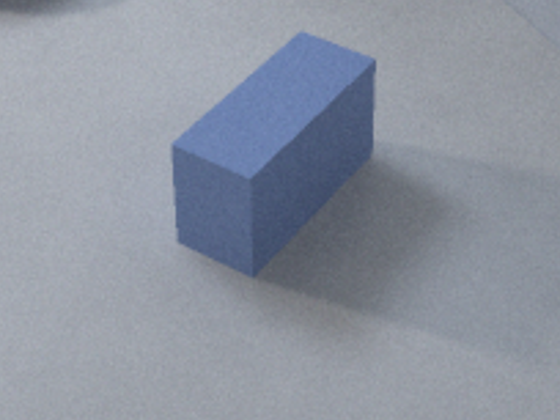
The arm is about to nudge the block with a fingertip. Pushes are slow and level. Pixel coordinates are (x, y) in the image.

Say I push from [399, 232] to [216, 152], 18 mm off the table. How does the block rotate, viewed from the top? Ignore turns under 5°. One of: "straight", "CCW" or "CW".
CW
